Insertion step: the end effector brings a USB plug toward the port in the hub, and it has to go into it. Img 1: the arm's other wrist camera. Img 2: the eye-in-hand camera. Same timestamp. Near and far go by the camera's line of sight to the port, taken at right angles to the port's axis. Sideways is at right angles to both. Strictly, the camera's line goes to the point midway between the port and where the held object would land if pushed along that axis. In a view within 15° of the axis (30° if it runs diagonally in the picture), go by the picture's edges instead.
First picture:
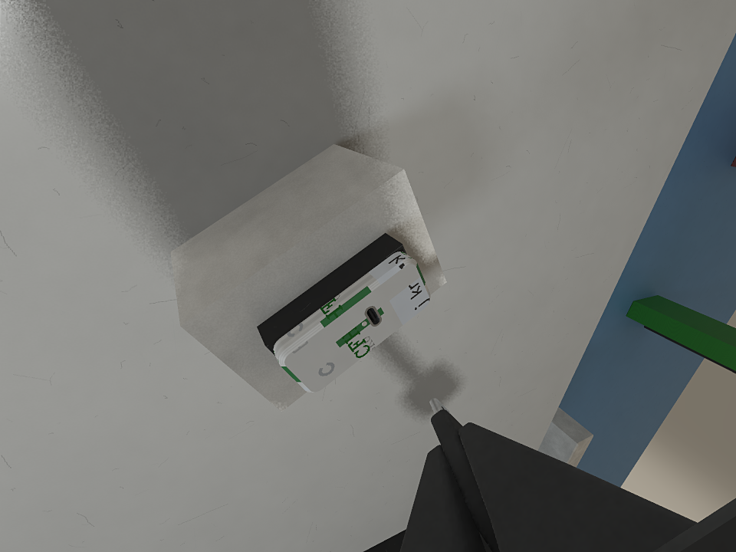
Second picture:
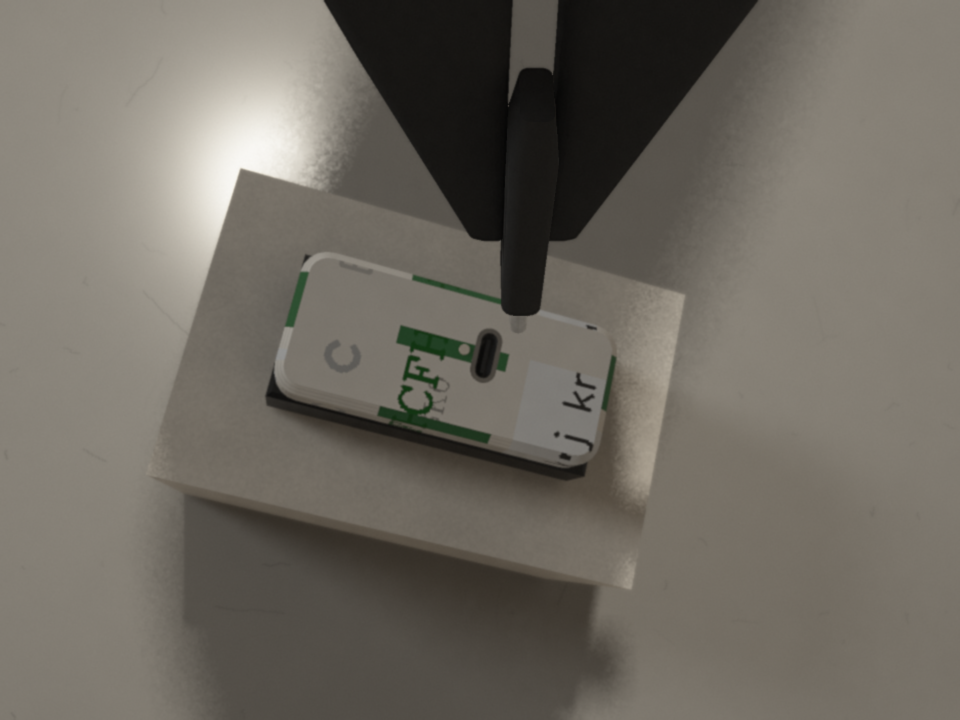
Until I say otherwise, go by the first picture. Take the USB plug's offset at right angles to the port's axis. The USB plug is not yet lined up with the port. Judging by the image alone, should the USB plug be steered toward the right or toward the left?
Toward the right
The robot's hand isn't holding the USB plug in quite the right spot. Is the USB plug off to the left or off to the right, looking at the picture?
It's off to the left.
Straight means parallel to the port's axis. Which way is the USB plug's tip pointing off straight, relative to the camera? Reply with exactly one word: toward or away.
away
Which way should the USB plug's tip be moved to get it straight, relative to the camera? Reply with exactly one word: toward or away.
toward
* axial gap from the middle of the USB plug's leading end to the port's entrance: 43.7 mm
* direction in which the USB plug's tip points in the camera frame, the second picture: [-0.01, 0.50, 0.87]
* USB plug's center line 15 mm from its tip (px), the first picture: (458, 446)
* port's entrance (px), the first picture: (373, 316)
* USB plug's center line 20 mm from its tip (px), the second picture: (525, 223)
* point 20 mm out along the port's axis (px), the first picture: (401, 346)
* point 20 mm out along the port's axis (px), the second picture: (509, 332)
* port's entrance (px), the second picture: (486, 355)
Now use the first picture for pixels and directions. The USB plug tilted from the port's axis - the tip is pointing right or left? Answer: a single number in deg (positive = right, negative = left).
11
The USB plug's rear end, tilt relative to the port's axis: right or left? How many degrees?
left, 11 degrees
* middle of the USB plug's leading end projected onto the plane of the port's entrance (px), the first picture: (368, 326)
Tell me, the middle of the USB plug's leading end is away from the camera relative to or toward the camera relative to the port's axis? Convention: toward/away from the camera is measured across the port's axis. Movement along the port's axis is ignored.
away
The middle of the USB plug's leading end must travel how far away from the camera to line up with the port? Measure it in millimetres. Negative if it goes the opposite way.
-2.4
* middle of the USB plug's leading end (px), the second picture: (517, 309)
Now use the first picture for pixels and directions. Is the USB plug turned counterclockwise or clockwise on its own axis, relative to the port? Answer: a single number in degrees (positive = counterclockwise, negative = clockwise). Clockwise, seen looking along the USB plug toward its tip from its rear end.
11
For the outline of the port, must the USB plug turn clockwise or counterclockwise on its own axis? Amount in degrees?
clockwise, 11 degrees
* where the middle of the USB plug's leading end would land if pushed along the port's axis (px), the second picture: (464, 364)
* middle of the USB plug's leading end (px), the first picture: (439, 406)
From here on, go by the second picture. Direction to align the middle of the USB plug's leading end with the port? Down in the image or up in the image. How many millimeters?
up, 2.0 mm
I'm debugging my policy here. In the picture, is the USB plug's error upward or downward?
Downward
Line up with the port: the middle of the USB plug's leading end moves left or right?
right
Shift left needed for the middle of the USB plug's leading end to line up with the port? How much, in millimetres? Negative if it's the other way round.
-4.3
